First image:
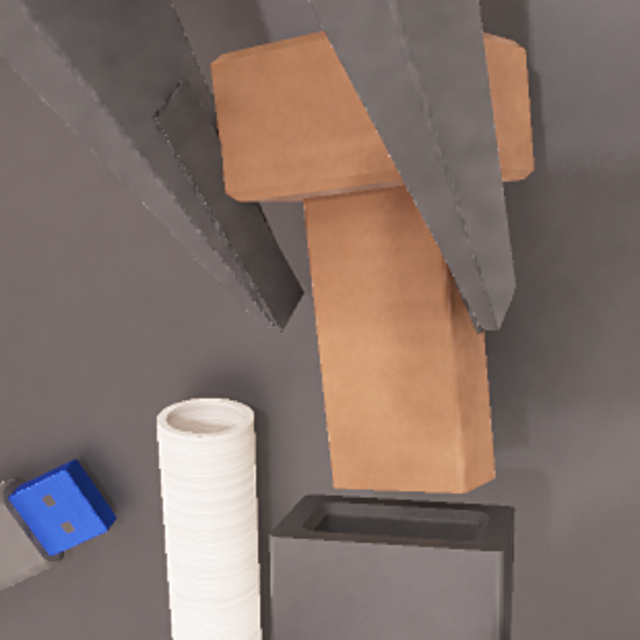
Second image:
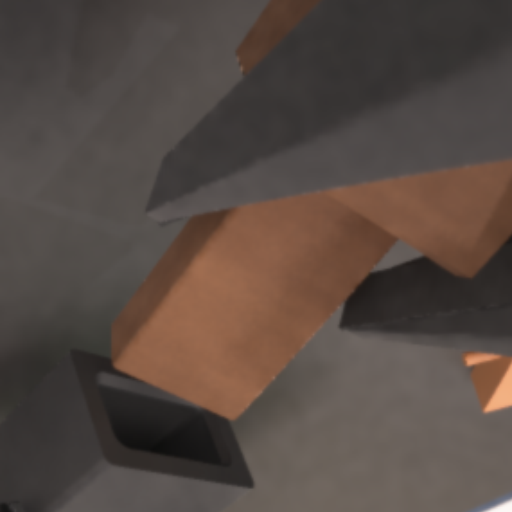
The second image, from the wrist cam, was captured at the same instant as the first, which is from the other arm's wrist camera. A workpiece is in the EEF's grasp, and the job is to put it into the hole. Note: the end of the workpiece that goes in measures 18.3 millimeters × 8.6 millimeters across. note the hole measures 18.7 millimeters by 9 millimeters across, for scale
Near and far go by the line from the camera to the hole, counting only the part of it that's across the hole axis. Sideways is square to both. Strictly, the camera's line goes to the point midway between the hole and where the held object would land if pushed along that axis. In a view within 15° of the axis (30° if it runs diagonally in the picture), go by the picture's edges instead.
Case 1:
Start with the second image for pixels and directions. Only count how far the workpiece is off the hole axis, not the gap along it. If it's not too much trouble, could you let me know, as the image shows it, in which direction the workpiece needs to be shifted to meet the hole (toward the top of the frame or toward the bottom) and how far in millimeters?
Toward the bottom of the frame, 4 mm
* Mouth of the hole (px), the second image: (167, 421)
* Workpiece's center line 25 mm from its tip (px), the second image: (295, 224)
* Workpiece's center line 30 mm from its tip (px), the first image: (389, 227)
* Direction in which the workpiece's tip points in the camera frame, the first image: [0.09, 0.98, 0.17]

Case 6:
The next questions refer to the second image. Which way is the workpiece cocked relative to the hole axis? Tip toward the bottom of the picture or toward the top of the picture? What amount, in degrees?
Down, 6°

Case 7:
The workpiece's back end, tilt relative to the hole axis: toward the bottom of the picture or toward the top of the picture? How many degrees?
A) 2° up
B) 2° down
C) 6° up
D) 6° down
C

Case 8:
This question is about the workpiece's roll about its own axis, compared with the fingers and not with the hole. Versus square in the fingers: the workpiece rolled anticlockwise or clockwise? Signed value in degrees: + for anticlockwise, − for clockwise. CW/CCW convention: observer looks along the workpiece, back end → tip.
-2
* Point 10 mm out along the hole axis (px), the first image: (397, 436)
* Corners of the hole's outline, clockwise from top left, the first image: (327, 504), (482, 513), (473, 538), (308, 527)
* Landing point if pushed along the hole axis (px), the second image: (158, 386)

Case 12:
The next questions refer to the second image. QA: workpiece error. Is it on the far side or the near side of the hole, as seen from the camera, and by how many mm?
Far side, 4 mm

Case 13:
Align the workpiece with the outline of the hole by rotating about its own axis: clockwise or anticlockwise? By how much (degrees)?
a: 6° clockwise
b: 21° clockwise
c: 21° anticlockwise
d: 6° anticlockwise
c

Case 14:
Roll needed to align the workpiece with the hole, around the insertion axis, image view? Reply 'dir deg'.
ccw 21
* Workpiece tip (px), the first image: (413, 482)

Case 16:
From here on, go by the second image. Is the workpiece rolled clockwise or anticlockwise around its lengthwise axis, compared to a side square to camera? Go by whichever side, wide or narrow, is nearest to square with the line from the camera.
Anticlockwise
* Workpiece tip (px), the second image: (174, 371)
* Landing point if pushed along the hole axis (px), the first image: (413, 506)

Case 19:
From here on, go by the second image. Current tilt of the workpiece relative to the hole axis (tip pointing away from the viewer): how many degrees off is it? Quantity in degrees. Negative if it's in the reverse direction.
3

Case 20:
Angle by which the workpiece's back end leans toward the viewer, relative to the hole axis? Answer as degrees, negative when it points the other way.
3
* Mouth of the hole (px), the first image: (397, 520)

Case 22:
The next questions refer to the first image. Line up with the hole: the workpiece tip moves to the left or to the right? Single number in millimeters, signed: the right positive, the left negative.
-2

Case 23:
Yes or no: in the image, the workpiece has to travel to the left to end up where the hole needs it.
Yes

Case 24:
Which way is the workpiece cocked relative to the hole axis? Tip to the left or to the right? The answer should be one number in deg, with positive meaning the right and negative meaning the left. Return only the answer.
6

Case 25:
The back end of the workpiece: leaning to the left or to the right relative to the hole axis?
Left
